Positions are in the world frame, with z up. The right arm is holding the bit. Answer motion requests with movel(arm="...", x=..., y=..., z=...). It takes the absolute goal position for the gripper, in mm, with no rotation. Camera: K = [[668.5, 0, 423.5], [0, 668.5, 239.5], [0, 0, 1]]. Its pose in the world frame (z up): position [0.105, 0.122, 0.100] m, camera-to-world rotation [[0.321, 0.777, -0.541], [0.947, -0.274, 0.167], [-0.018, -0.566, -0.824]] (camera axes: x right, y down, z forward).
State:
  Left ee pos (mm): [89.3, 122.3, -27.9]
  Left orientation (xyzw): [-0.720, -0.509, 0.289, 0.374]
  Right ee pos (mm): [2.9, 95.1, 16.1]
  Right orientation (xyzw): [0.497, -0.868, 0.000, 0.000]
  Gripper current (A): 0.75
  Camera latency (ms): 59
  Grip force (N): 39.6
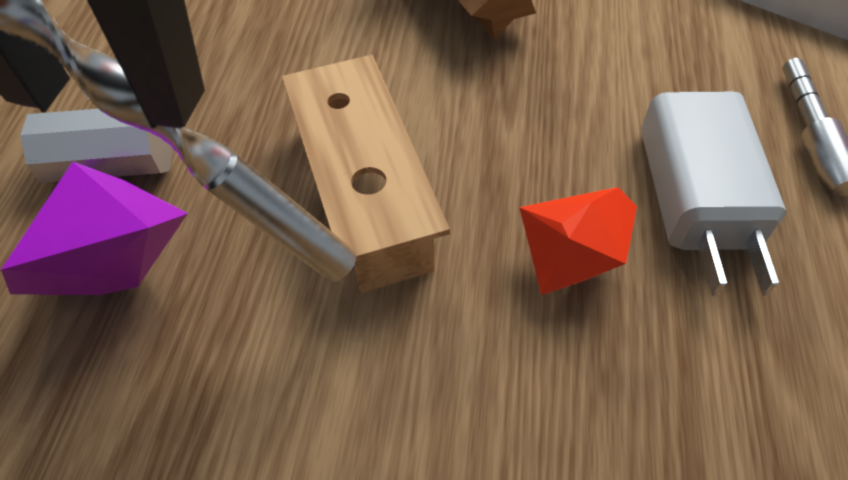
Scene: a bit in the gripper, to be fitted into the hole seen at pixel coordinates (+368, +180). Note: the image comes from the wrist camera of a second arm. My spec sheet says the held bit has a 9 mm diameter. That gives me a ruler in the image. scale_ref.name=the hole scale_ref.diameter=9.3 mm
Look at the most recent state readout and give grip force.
39.6 N
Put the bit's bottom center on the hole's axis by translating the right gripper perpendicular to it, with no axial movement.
movel(arm="right", x=-23.8, y=108.3, z=16.1)
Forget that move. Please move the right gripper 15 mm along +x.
movel(arm="right", x=17.9, y=95.1, z=16.1)
